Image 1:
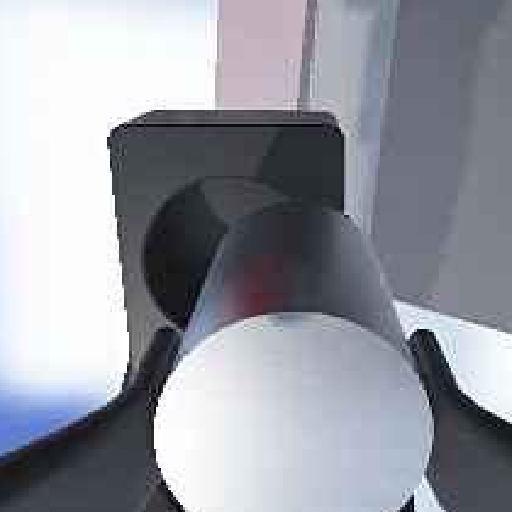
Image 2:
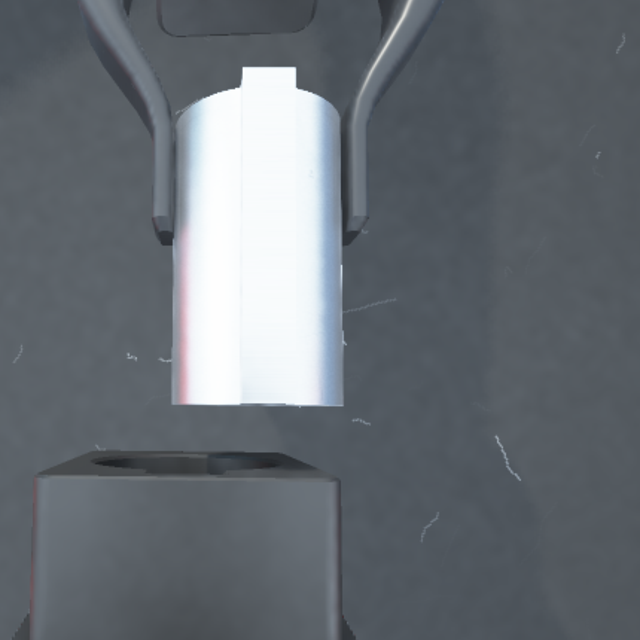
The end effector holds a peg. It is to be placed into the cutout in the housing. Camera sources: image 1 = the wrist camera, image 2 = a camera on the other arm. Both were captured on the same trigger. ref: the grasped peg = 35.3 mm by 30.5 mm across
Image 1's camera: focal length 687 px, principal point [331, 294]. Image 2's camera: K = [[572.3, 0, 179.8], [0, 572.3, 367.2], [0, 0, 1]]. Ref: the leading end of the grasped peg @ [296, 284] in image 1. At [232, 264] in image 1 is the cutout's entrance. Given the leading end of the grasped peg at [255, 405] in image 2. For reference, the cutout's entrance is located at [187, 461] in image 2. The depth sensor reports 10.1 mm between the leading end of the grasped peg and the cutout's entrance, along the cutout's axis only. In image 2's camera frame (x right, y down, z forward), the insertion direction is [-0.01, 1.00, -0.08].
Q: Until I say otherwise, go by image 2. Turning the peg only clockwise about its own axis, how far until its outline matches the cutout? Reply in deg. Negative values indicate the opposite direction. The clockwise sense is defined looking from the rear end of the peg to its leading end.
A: -1

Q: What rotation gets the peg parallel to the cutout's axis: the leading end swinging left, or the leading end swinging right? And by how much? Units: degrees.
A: 0 degrees

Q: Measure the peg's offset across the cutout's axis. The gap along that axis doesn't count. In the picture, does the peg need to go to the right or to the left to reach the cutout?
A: It needs to go to the left.

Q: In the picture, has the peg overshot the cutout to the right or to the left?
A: It has overshot to the right.

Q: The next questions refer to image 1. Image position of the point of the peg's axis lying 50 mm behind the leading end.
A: [294, 435]

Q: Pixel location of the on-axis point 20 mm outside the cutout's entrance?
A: [221, 301]

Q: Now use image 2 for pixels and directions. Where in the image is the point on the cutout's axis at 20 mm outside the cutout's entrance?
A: [188, 350]

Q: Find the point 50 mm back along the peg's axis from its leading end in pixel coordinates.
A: [256, 137]

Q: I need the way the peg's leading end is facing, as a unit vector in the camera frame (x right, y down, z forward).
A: [-0.01, 1.00, -0.08]

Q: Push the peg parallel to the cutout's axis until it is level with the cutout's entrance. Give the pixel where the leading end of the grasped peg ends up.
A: [255, 462]

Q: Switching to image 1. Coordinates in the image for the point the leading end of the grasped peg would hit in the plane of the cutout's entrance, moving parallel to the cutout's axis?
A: [296, 267]
